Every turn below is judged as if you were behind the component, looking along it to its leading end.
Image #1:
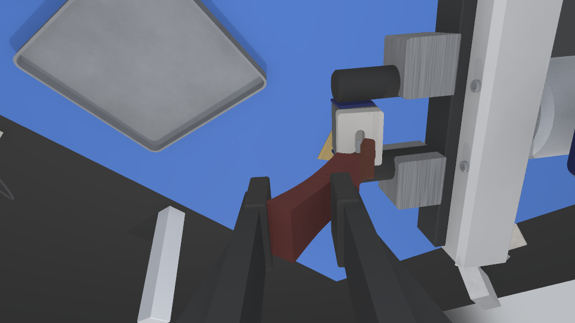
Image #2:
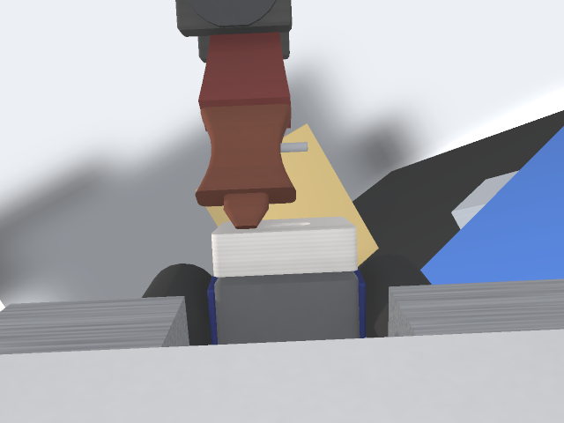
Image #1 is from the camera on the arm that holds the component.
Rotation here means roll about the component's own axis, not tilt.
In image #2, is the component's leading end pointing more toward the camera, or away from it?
Toward
